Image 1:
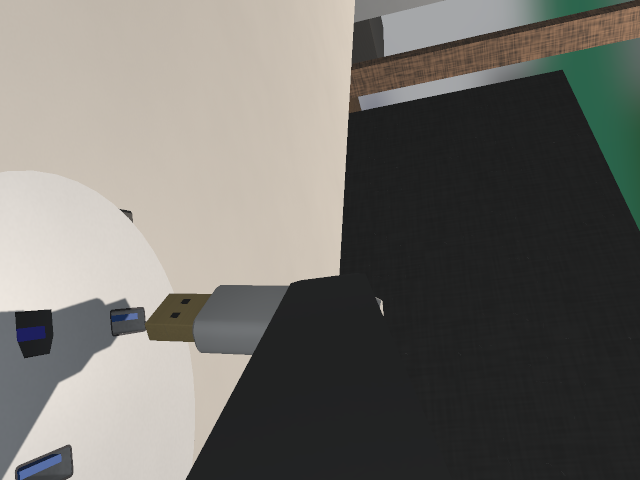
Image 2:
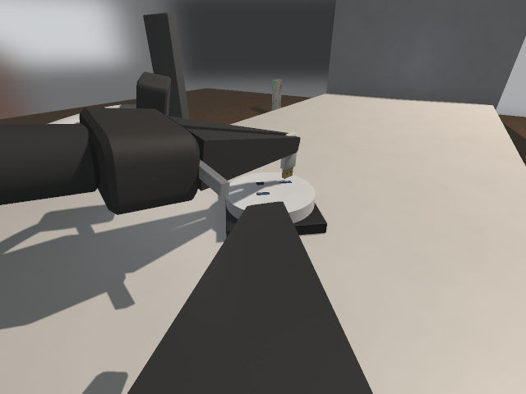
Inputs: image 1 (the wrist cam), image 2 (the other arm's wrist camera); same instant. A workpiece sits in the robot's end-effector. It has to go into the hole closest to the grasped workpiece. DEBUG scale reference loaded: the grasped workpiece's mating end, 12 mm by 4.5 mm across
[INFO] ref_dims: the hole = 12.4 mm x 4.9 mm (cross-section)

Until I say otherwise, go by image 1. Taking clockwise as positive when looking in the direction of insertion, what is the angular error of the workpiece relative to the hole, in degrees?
-31°

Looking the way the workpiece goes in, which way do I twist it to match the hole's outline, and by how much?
Clockwise, 31°

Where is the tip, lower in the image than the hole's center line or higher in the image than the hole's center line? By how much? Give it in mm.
0 mm

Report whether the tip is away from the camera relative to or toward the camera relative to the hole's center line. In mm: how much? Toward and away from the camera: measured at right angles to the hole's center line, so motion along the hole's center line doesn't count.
2 mm away

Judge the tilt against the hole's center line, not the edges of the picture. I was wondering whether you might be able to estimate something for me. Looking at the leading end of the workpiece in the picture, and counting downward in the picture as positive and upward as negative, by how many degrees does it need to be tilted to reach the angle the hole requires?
+8°

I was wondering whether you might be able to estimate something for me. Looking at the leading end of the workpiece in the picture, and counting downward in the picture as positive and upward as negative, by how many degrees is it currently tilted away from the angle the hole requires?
-8°
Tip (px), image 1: [159, 316]
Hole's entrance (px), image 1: [128, 321]
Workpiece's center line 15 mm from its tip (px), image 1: [222, 317]
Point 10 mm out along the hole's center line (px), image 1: [169, 315]
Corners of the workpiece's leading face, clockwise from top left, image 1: [168, 292], [173, 309], [148, 341], [143, 323]
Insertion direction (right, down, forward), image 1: [-0.96, 0.14, 0.24]
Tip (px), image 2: [287, 176]
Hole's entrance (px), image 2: [285, 182]
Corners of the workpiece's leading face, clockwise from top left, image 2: [281, 177], [289, 173], [292, 175], [284, 179]
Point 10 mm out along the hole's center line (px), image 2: [285, 173]
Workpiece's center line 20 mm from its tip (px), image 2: [288, 160]
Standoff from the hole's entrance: 7 mm
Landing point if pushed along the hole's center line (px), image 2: [286, 181]
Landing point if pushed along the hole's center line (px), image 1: [133, 319]

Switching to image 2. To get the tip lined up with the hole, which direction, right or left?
Left

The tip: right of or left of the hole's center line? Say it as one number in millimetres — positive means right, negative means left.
2
